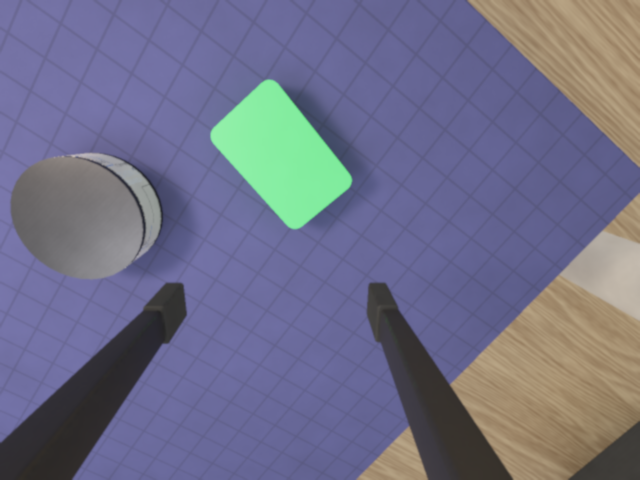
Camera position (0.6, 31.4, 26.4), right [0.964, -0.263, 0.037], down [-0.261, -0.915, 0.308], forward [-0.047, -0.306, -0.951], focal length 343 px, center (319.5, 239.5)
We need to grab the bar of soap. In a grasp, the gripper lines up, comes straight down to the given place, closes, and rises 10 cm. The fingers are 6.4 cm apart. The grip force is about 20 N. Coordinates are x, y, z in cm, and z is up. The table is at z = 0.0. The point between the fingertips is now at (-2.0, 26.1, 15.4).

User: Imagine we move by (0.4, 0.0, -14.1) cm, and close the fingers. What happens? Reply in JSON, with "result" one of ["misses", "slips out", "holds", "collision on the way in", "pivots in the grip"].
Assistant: {"result": "slips out"}
